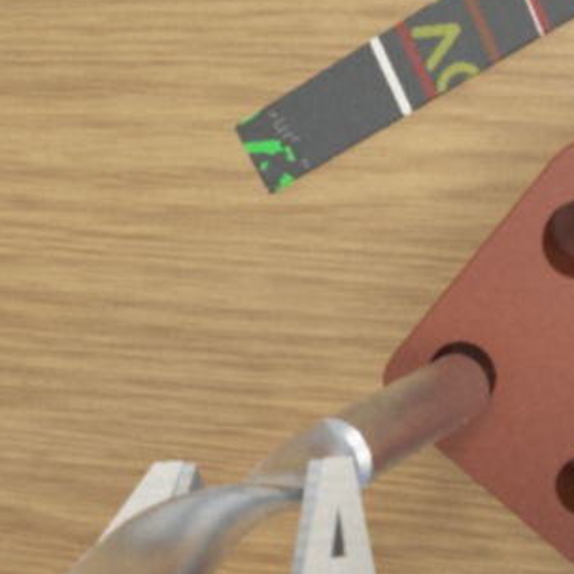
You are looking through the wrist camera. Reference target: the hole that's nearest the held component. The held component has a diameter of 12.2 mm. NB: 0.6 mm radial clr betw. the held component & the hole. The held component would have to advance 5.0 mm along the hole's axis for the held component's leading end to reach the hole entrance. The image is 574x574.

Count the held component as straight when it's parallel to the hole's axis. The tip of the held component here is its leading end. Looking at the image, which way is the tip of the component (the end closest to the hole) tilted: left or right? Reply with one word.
right
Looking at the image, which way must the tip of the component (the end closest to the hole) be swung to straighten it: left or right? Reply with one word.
left
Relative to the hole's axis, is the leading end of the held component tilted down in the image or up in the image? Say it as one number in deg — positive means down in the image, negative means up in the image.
-1
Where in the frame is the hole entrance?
[461, 375]
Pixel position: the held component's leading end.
[462, 384]
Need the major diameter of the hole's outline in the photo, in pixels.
70 px
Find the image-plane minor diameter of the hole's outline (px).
66 px
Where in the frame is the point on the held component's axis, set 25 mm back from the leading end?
[389, 426]
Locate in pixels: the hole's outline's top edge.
[462, 341]
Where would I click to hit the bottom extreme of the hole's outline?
[461, 409]
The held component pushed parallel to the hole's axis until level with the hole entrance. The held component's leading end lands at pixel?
[467, 377]
